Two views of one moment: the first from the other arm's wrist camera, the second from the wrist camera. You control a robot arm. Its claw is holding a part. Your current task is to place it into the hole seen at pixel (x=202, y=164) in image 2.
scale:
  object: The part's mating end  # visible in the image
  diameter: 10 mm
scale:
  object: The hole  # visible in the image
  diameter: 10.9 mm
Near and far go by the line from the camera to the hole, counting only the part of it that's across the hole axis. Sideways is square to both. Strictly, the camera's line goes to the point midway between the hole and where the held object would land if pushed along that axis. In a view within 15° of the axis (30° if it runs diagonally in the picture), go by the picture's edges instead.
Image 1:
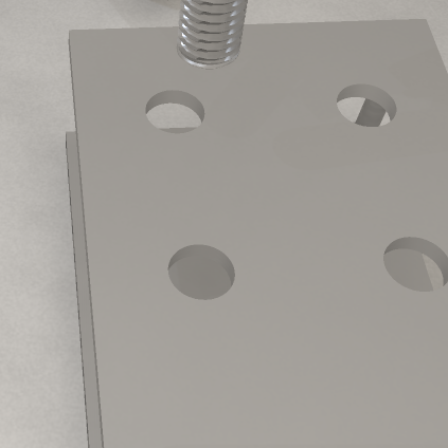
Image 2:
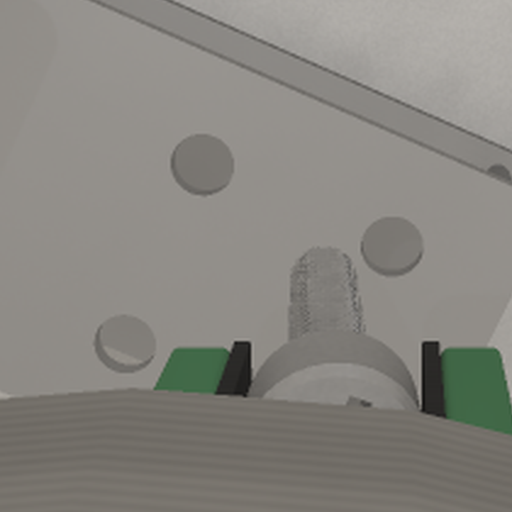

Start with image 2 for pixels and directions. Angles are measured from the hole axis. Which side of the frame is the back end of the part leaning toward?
Right
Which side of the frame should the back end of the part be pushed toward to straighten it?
Left
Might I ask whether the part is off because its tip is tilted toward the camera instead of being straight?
No
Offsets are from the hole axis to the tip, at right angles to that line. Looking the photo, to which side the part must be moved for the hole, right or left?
Left
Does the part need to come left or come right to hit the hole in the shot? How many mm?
Left, 24.9 mm
